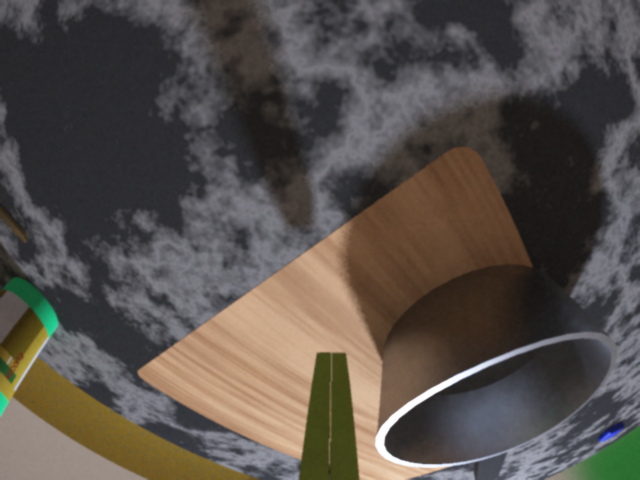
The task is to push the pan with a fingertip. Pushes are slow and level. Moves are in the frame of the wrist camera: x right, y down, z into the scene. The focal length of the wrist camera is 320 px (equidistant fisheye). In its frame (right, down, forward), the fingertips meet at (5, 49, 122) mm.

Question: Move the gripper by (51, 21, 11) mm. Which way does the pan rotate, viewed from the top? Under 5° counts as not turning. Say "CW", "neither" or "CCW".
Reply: neither

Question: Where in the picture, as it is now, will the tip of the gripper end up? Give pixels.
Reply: (437, 388)

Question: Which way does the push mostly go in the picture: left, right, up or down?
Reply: right

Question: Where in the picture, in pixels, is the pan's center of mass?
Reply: (486, 375)
